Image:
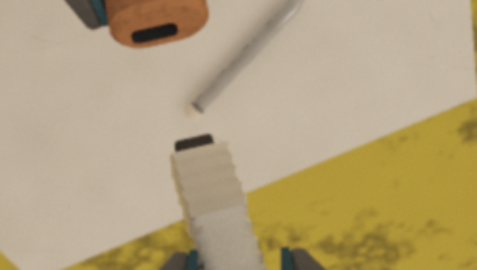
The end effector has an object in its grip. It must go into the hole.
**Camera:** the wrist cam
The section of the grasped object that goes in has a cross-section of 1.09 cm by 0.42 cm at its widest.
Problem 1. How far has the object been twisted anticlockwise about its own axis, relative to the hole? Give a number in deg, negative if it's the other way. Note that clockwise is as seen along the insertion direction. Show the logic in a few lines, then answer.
Across its leading end, its midline runs from (174, 144) to (210, 136)
Matched to the hole, that would run from (174, 146) to (210, 134)
So it's rolled about 9° clockwise
So: -9

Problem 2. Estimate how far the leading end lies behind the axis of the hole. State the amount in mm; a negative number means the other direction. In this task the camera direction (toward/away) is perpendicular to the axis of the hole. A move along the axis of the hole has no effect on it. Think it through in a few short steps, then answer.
Leading end at (192, 140), hole at (154, 33)
Gap along the axis ≈ 22.4 mm
Pushed straight in, it lands at (179, 73)
Its miss has a component of 43.6 px away from the viewer
Scale that way ≈ 2.16 px/mm
Offset = 43.6 / 2.16 = 20.2 mm
So: 20.2

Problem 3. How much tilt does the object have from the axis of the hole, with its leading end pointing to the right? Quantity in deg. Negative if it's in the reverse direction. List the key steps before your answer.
Leading end at (192, 140)
30 mm back along its center line: (223, 239)
If it were straight, that would be at (213, 242)
The difference has a component of 10.8 px to the right
At about 3.92 px/mm, that's 10.8 / 3.92 = 2.8 mm
Its rear end leans asin(2.8 / 30) = 5° that way, so its leading end points to the left
So: -5

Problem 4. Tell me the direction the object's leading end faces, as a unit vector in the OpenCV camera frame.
[-0.28, -0.86, 0.43]

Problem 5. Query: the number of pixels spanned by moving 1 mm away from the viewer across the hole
2.4
